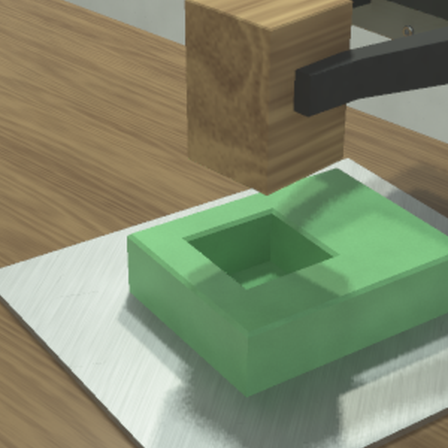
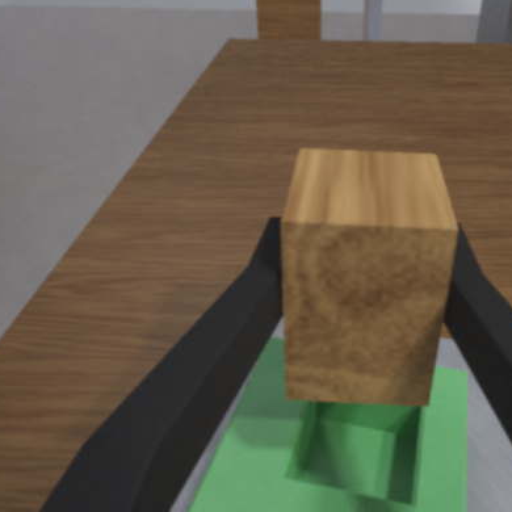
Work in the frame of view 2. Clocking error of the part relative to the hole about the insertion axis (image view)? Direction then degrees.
CCW 10.3 deg
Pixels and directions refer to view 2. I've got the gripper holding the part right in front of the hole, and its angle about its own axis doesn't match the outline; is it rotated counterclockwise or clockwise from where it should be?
It's rotated 10.3° counterclockwise from where it should be.
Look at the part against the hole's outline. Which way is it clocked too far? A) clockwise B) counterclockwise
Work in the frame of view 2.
B
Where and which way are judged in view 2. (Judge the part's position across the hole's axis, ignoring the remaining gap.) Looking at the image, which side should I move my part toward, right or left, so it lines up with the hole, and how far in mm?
Right, 2 mm
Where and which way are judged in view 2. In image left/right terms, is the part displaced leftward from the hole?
Yes
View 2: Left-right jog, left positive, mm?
-2 mm
